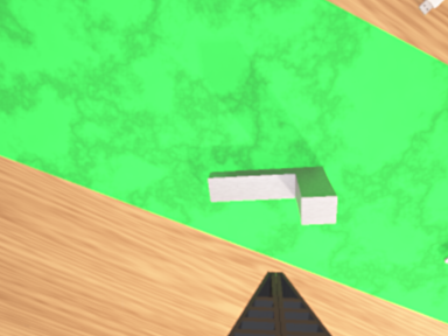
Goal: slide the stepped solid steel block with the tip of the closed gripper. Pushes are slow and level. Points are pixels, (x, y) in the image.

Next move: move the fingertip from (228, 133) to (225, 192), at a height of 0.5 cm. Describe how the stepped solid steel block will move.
It slides, and turns counterclockwise by about 25° (seen from above).
